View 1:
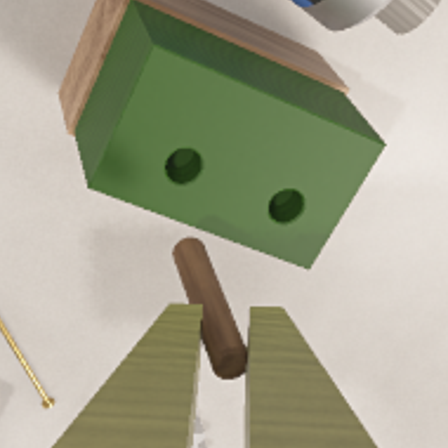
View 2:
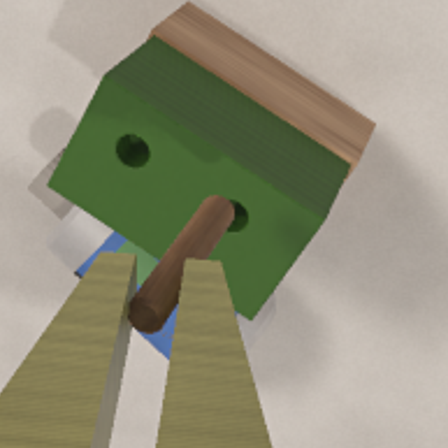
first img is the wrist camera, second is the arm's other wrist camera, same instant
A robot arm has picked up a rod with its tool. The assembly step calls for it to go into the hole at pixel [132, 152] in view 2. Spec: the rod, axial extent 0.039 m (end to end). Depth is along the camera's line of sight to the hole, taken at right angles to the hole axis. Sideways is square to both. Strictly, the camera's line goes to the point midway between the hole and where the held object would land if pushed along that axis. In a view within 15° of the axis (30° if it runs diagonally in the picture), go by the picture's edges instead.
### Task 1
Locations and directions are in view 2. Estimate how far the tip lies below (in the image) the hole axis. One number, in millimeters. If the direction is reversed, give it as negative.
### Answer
2.0

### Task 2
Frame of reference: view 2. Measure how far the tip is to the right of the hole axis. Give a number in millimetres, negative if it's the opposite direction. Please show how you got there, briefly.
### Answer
Tip at [218, 209], hole at [132, 152]
Gap along the axis ≈ 16.1 mm
Pushed straight in, it lands at [242, 175]
Its miss has a component of 111.3 px right
Scale that way ≈ 4.82 px/mm
Offset = 111.3 / 4.82 = 23.1 mm
=> 23.1

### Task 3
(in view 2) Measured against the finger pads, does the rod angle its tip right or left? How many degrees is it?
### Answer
right, 14 deg

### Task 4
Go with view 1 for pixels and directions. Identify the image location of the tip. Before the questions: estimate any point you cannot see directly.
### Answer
[188, 250]

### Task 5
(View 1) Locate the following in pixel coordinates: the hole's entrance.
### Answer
[286, 206]

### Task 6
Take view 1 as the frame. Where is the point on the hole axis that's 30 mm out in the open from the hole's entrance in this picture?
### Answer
[328, 279]

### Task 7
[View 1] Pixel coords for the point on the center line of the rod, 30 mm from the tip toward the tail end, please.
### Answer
[220, 335]

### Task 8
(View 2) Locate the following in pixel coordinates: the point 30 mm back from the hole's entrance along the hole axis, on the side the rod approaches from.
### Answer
[70, 214]

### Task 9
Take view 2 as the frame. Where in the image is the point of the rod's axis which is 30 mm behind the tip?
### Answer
[163, 288]

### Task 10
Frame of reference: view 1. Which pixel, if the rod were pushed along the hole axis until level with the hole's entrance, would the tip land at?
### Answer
[173, 212]

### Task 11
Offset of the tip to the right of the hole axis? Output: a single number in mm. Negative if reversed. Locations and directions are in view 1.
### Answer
-20.6
